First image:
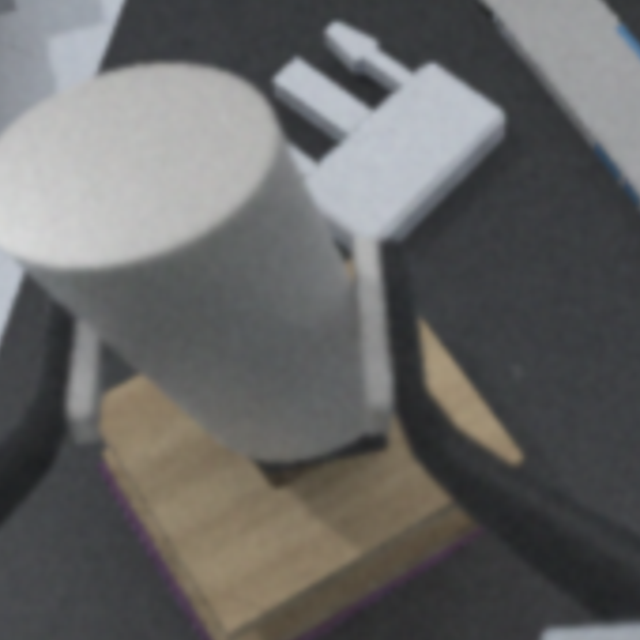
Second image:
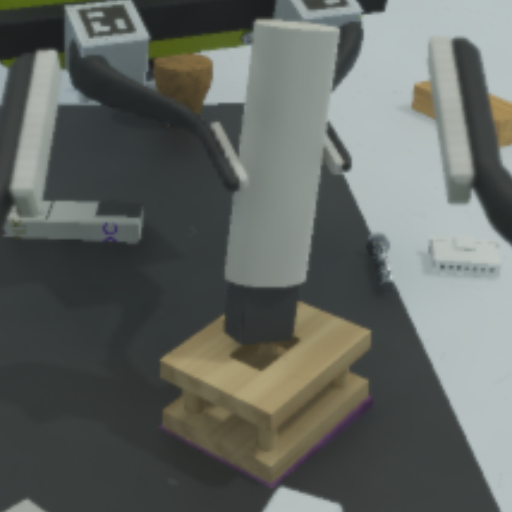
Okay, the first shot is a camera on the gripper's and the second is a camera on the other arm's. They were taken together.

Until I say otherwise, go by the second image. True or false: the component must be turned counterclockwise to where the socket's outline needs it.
True
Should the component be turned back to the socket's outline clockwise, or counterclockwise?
counterclockwise
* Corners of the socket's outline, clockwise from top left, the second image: [227, 356], [268, 324], [302, 339], [261, 371]
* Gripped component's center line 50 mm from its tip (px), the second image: [283, 134]
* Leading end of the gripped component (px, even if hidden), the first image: [321, 427]
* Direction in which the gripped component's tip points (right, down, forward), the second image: [-0.11, 0.96, 0.24]
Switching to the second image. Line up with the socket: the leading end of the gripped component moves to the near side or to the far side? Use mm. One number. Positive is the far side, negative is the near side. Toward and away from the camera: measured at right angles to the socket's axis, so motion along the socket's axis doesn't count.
-1.0
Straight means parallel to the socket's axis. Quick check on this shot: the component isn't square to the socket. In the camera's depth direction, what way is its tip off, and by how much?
Toward the camera, 13°
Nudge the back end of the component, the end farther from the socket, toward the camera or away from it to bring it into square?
Toward the camera
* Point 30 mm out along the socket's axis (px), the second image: [264, 240]
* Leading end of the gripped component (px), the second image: [257, 336]
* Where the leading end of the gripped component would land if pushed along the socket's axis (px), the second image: [257, 345]
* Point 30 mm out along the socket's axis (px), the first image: [314, 302]
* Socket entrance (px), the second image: [265, 347]
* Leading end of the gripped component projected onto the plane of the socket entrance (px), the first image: [321, 436]
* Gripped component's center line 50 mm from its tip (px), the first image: [215, 287]
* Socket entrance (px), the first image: [310, 424]
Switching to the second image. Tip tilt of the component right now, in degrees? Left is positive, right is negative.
+7°
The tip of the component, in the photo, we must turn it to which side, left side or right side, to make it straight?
right
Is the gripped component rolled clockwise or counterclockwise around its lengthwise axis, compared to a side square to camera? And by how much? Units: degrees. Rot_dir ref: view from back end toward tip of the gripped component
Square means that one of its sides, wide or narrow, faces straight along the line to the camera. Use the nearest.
Counterclockwise, 33 degrees
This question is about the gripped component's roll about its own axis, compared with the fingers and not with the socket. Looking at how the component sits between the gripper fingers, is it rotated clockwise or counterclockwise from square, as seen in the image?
Counterclockwise
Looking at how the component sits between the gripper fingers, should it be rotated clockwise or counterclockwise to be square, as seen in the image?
Clockwise
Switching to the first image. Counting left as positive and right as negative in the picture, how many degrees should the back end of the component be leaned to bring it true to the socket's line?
-11°
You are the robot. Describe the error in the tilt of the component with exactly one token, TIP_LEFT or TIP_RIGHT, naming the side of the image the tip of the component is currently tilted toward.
TIP_RIGHT
